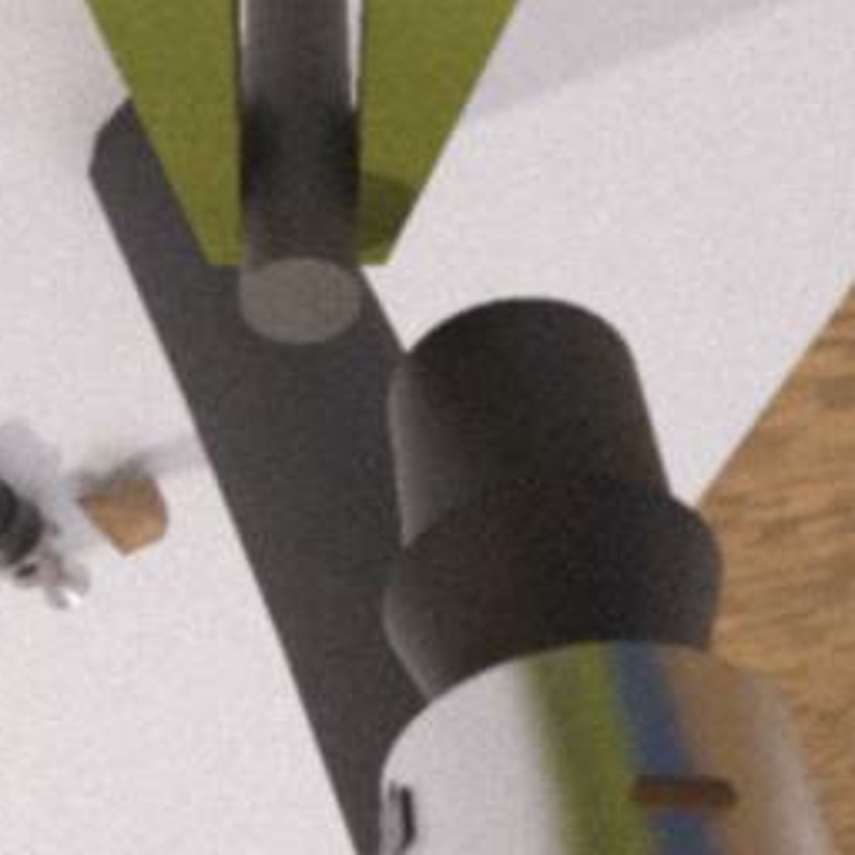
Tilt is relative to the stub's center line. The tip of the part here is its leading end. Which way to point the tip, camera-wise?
Toward the camera.
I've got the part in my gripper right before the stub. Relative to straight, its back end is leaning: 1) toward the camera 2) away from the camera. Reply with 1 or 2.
1
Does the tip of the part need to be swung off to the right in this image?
Yes.
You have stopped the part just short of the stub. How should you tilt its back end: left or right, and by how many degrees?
Left, 3°
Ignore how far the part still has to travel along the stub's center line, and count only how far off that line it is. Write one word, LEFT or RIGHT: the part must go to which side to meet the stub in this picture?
LEFT
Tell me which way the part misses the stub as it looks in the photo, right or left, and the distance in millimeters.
Right, 15.5 millimeters
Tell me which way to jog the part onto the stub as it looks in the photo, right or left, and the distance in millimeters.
Left, 15.5 millimeters
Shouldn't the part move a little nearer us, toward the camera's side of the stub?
Yes
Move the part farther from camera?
No
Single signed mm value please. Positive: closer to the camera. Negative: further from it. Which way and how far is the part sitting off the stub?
-7.0
